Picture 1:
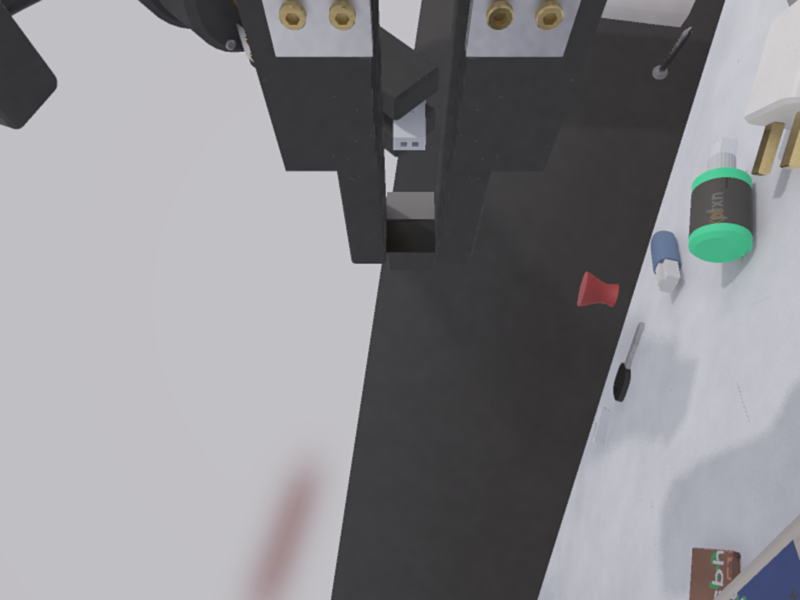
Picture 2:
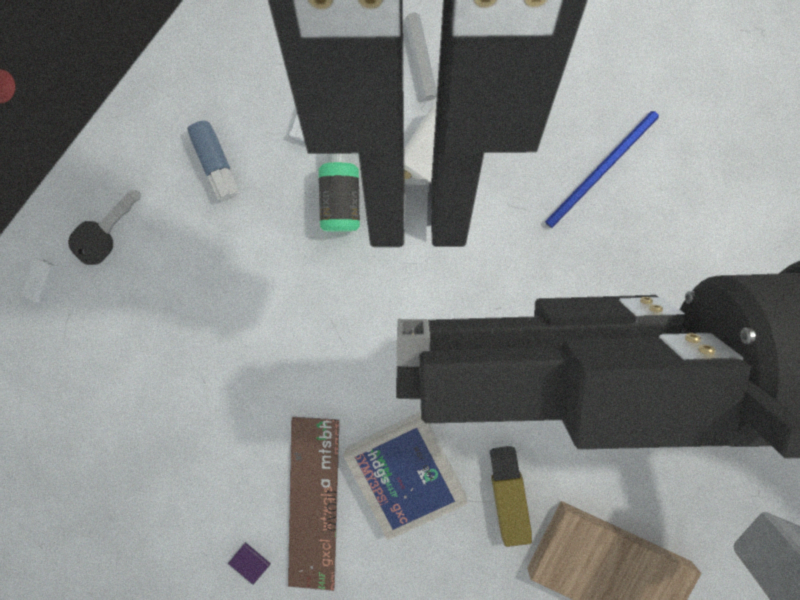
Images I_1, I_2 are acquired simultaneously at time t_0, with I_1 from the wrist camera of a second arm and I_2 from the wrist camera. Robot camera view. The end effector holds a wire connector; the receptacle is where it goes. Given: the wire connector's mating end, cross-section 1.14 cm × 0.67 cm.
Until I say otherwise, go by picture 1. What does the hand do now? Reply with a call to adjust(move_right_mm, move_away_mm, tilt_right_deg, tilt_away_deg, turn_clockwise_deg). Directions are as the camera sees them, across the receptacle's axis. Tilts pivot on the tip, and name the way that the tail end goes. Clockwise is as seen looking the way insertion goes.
adjust(0.0, -0.1, 0, 0, 0)
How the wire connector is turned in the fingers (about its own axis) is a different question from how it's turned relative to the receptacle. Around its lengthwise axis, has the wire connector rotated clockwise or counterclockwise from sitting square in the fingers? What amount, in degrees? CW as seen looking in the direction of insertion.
0°
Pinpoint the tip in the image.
[409, 144]
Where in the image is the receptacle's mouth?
[410, 200]
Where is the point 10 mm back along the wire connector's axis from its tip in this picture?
[409, 122]
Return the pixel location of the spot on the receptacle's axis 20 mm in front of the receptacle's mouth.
[409, 153]
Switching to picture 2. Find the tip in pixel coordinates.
[414, 259]
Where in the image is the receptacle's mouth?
[413, 327]
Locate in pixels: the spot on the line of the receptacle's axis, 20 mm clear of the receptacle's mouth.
[414, 271]
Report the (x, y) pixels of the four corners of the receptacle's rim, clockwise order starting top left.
[402, 320], [423, 320], [424, 334], [402, 334]
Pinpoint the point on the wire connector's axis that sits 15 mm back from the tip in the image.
[415, 212]
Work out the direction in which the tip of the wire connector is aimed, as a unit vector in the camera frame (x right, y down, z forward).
[-0.01, 0.94, 0.35]
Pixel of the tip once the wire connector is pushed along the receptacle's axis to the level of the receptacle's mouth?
[412, 327]
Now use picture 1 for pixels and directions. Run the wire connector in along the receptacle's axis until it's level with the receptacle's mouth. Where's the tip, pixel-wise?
[409, 200]
